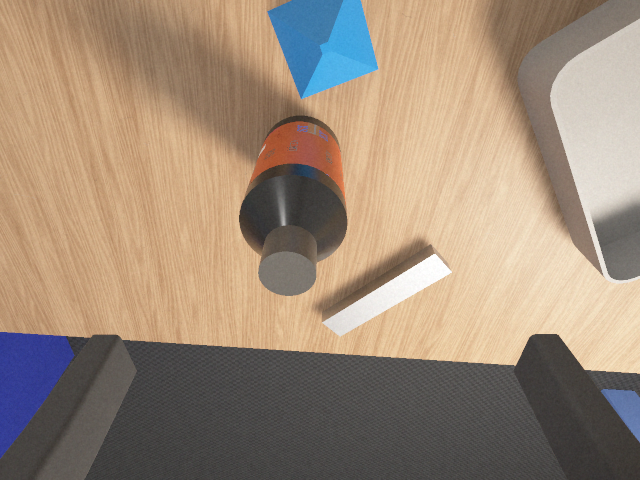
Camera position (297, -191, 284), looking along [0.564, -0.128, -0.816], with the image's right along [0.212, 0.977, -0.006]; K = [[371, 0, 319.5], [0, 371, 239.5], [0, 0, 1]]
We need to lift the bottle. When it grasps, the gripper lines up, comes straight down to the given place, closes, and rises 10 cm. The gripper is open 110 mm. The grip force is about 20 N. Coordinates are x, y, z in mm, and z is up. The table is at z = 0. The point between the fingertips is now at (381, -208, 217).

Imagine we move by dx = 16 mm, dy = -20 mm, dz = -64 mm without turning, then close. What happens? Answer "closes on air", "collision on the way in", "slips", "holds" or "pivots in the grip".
closes on air
